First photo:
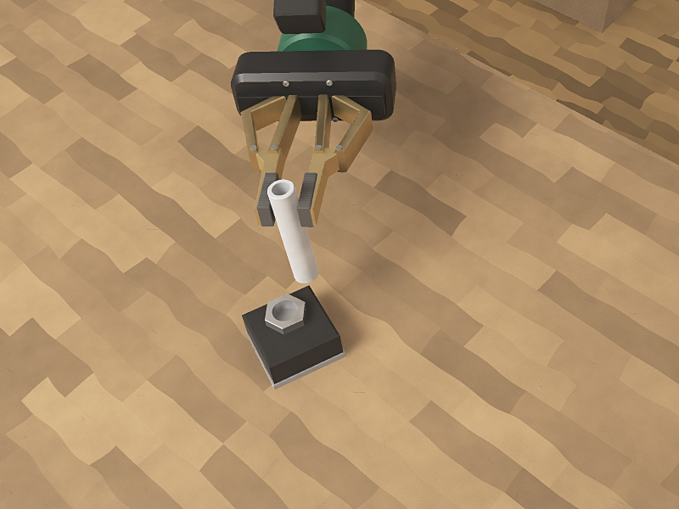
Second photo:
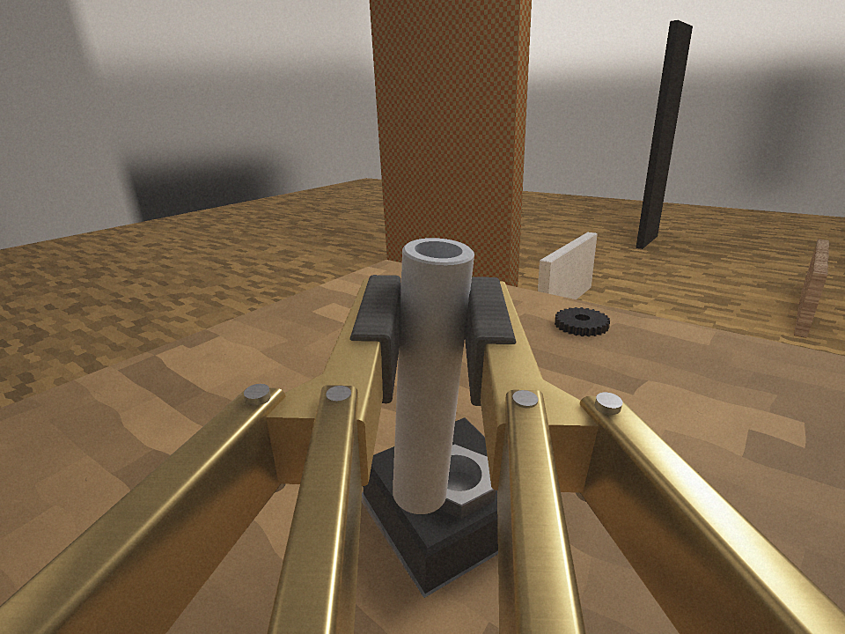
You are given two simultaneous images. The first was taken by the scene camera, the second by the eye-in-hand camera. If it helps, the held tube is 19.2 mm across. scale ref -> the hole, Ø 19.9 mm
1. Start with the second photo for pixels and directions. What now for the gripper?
Swing the held tube's tail end 3° left, pivoting on its tip. Move the held tube 14.5 mm right and 24.8 mm farther from the camera. Then push it straight in.
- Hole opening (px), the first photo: (284, 310)
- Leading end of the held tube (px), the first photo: (306, 273)
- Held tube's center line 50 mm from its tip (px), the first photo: (293, 229)
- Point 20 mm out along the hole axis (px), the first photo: (280, 294)
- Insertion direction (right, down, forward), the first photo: [0.12, 0.65, 0.75]
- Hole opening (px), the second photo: (458, 472)
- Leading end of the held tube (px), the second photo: (419, 491)
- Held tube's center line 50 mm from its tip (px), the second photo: (428, 377)
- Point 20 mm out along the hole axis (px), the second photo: (460, 435)
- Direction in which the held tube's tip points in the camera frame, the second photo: [-0.06, 0.88, 0.48]
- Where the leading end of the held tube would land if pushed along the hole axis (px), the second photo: (419, 520)
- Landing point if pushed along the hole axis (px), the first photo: (309, 286)
